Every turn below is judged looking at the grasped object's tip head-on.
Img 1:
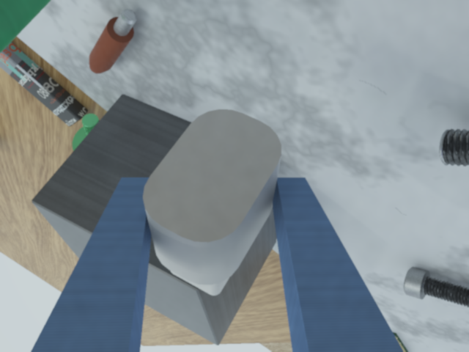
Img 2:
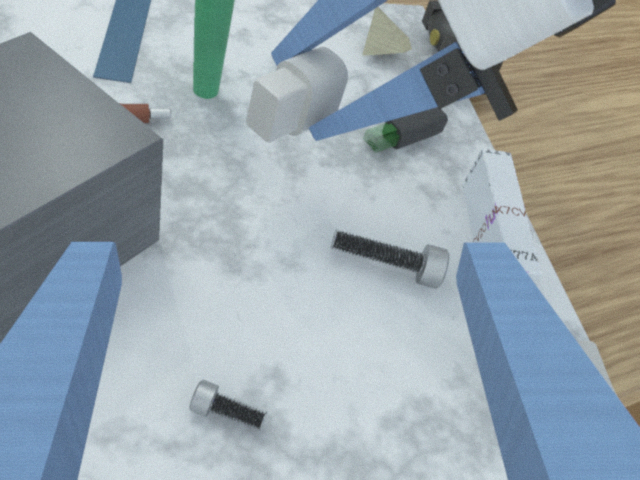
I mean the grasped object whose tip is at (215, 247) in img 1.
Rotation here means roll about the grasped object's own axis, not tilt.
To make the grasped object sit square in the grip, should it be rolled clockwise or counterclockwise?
Clockwise
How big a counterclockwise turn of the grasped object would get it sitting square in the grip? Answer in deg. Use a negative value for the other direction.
-31.1
